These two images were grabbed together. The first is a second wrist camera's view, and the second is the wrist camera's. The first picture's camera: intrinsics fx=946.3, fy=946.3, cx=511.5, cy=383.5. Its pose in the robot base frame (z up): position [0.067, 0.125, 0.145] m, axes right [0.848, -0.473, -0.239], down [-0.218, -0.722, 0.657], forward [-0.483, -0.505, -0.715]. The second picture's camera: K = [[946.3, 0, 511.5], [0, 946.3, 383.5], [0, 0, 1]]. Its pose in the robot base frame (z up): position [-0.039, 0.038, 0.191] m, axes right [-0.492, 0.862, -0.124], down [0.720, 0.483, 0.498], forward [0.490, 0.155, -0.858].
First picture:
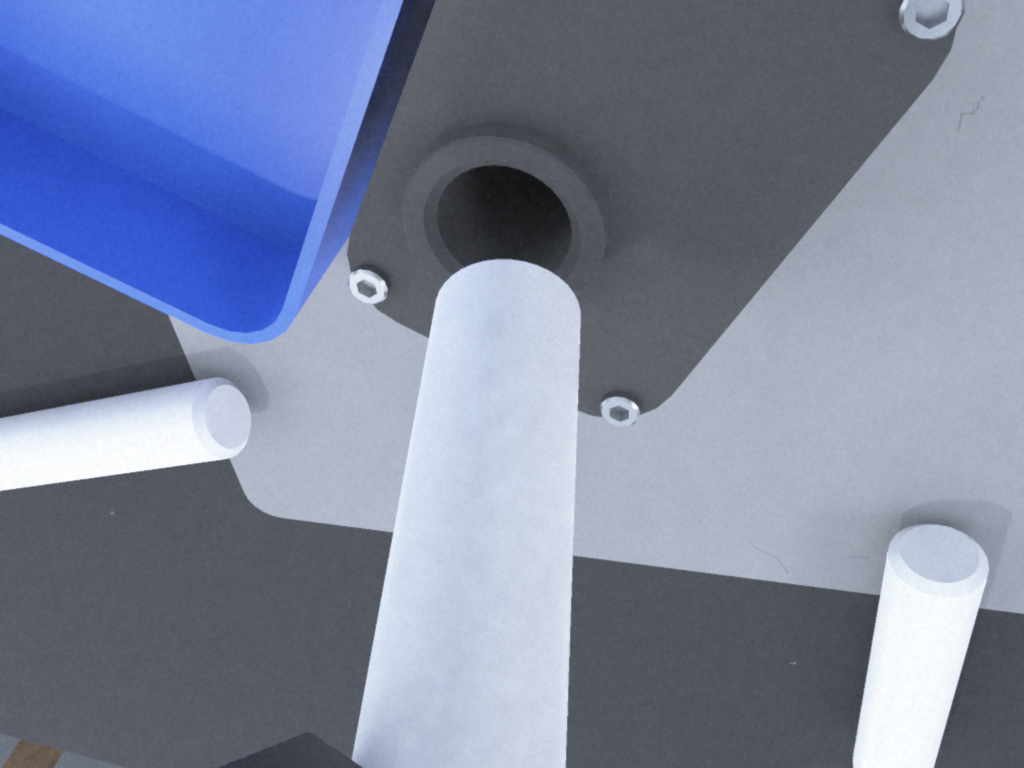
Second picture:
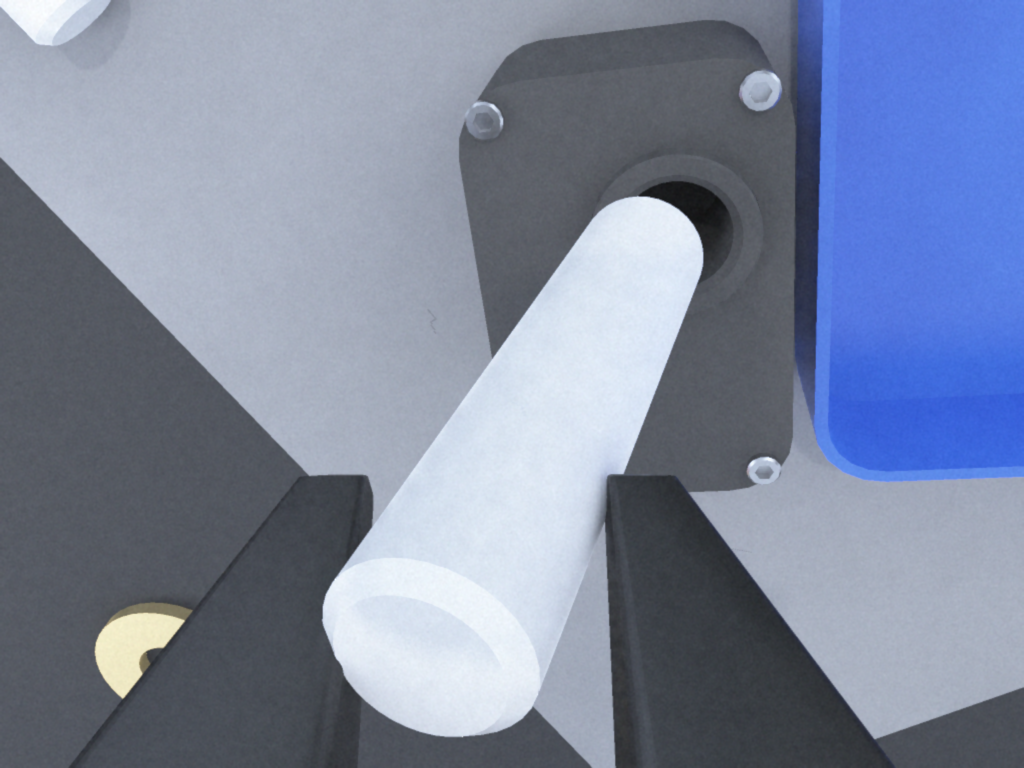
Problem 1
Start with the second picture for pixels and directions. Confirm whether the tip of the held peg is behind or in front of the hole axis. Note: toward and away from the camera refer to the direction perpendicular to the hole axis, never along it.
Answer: in front
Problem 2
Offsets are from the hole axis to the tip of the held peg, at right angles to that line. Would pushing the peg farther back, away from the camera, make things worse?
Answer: No
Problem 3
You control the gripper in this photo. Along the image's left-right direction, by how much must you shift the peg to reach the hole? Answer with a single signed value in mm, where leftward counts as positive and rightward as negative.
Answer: -5.0 mm
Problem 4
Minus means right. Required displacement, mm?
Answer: -5.0 mm
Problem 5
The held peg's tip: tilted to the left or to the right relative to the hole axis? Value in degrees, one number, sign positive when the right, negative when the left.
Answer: 11.1
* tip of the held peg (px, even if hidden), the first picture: (508, 304)
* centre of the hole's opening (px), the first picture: (500, 233)
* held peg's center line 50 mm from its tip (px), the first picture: (470, 659)
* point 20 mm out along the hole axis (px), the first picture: (460, 322)
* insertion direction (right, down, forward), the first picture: [0.24, -0.66, 0.71]
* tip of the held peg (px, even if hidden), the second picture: (644, 250)
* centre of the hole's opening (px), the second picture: (675, 239)
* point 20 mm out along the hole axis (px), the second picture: (678, 289)
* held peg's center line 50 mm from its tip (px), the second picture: (557, 411)
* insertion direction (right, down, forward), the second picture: [0.12, -0.50, 0.86]
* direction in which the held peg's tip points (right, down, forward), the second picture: [0.31, -0.48, 0.82]
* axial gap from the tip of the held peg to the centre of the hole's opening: 9.9 mm
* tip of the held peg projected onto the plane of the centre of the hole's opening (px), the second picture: (644, 228)
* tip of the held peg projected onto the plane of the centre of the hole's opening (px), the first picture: (526, 262)
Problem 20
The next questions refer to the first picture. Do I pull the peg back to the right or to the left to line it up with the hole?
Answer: left
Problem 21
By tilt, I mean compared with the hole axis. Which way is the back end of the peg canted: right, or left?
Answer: It's canted right.
